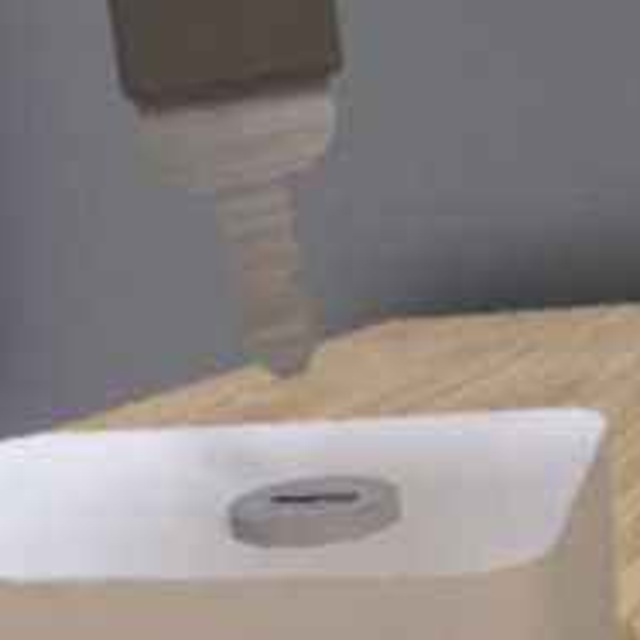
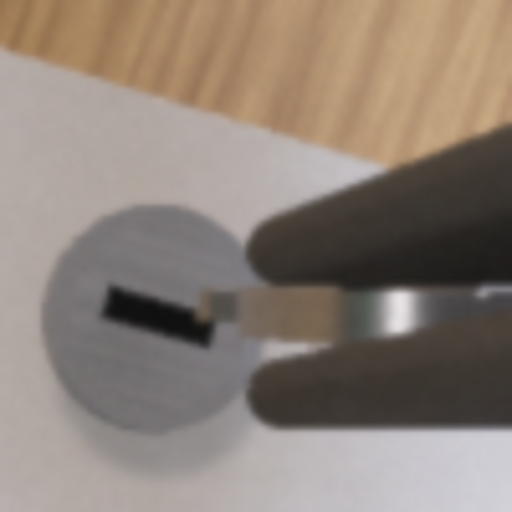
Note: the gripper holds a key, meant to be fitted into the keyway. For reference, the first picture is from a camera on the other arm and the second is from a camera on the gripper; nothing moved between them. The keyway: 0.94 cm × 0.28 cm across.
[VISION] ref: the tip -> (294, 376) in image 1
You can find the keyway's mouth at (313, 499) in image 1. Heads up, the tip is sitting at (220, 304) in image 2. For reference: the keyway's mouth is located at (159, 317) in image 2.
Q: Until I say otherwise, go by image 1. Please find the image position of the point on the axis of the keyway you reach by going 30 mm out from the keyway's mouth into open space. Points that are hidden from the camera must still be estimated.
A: (280, 211)
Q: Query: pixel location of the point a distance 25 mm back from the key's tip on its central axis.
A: (243, 137)
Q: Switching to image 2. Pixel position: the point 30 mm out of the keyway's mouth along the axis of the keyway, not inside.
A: (296, 274)
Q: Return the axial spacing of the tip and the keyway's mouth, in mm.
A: 13.0 mm
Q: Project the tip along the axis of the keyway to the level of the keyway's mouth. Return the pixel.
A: (166, 320)
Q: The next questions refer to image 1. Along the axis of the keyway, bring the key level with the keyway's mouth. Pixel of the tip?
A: (307, 499)
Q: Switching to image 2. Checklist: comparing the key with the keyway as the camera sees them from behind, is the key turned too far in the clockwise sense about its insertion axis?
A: No
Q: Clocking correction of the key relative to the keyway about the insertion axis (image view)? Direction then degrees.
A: CW 15 deg
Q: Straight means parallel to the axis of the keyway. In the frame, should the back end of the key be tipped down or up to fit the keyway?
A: up
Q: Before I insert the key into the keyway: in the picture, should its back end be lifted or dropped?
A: Lifted
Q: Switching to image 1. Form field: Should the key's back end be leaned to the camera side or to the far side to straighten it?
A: The back end should be leaned 7° to the camera side.
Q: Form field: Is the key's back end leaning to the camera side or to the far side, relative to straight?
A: The back end leans 7° to the far side.
